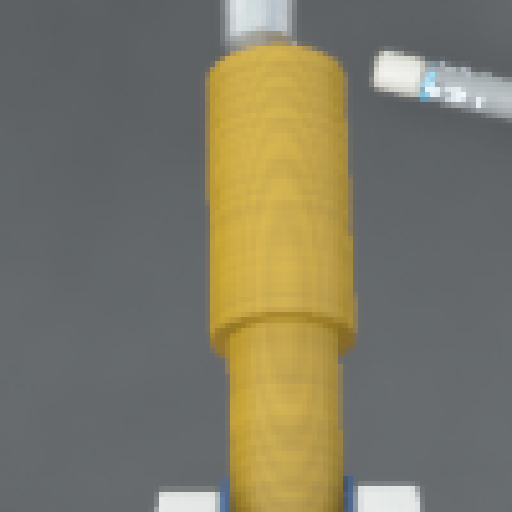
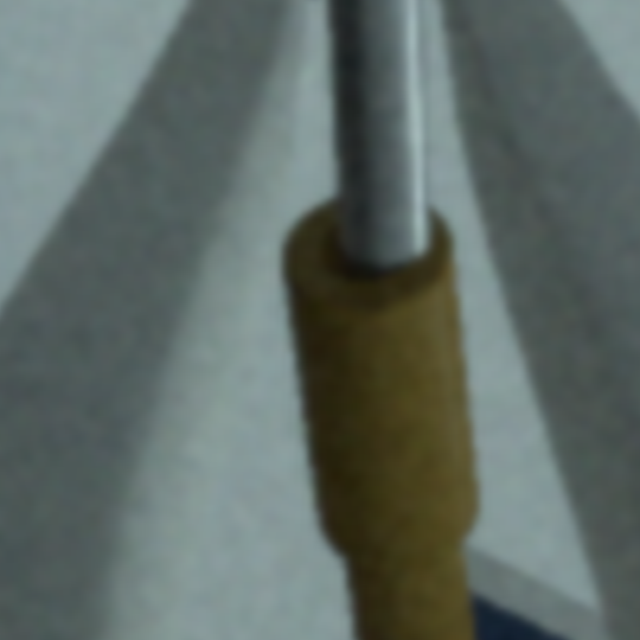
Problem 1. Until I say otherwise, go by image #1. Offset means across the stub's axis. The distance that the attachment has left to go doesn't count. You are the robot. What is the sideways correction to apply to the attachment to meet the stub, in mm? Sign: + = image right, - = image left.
-1 mm

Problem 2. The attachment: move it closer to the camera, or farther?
Closer

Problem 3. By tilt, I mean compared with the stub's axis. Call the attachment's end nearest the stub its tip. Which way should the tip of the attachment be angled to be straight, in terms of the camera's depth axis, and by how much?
Toward the camera, 3.4°

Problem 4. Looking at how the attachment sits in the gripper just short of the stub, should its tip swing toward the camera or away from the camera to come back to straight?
Its tip should swing 3.4° toward the camera.

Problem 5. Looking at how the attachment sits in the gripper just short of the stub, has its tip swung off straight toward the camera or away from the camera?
Its tip has swung 3.4° away from the camera.
